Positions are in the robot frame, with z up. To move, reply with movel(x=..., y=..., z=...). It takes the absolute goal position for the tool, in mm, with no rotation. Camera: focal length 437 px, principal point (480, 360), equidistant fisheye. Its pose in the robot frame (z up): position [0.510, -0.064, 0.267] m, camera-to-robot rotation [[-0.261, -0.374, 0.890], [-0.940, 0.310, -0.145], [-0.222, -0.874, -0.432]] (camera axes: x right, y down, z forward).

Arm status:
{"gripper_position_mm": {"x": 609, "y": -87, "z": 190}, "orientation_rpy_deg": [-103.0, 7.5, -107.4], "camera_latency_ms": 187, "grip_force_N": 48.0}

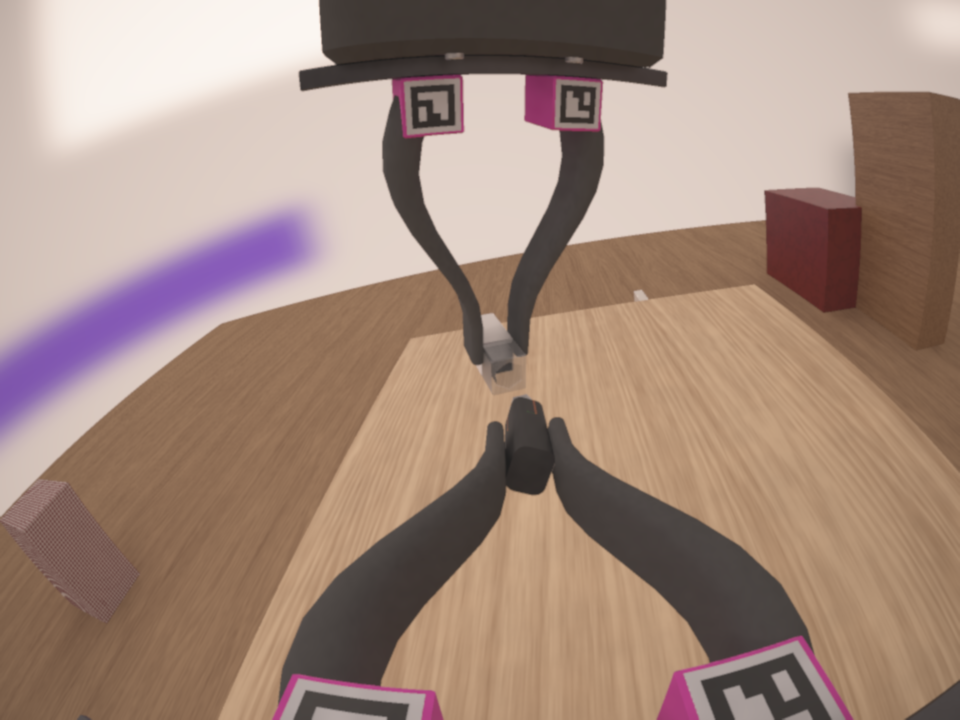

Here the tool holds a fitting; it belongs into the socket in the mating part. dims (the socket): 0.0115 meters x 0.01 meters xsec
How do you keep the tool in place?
movel(x=609, y=-87, z=190)
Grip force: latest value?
48.0 N
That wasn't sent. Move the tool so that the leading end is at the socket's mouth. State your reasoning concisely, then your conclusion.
Now at {"x": 609, "y": -87, "z": 190}
Move by {"x": 12, "y": 0, "z": 6}
x: 609 + 12 = 621
y: -87 + 0 = -87
z: 190 + 6 = 196
Answer: movel(x=621, y=-87, z=196)
